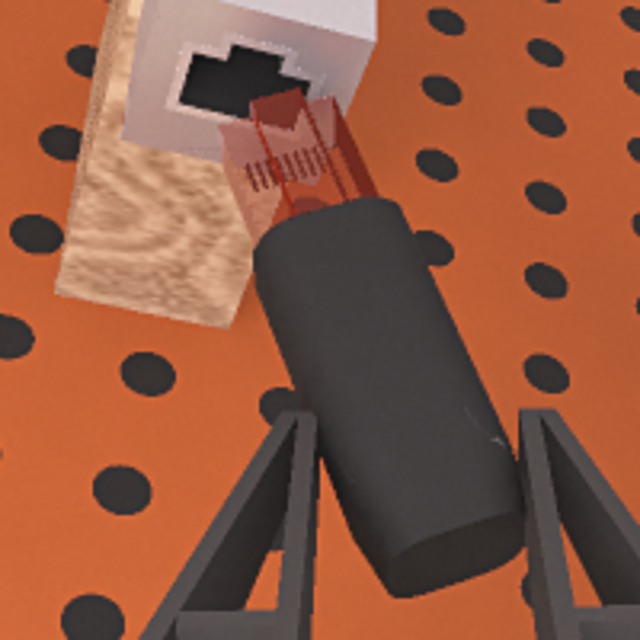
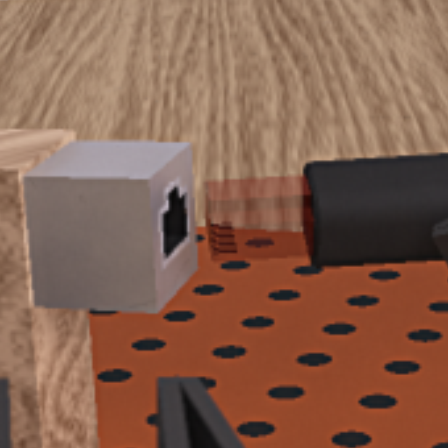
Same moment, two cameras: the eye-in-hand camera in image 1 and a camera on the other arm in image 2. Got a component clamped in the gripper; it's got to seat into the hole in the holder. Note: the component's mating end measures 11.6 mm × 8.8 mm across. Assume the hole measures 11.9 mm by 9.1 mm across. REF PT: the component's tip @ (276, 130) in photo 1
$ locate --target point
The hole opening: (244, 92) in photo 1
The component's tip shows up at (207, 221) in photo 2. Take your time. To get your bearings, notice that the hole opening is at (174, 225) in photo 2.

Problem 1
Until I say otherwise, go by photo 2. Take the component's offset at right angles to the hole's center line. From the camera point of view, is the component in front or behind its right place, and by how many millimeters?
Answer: Behind, 3 mm
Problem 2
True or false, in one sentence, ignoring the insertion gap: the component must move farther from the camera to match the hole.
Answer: False, it must not move farther from the camera.
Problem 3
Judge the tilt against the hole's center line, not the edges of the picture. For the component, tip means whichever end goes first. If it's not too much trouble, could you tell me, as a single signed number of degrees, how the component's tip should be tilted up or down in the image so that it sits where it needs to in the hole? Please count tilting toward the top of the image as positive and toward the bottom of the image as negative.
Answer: +5.4°
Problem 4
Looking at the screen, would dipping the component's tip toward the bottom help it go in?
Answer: No
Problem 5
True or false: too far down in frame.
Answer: False
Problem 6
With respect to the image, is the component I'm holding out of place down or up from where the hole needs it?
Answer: up
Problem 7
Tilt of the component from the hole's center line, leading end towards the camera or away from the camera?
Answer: Towards
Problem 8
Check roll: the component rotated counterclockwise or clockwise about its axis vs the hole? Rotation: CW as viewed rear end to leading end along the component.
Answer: Counterclockwise
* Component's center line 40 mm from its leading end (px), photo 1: (422, 472)
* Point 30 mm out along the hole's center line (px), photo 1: (225, 321)
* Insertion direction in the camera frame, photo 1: [-0.01, -0.75, 0.66]
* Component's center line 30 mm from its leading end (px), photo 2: (408, 208)
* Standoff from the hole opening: 4 mm
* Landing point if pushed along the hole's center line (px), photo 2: (181, 220)
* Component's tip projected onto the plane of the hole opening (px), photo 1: (278, 102)
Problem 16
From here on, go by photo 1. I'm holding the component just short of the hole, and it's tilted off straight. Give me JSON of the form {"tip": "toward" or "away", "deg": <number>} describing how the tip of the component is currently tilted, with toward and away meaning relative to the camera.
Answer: {"tip": "toward", "deg": 5.6}
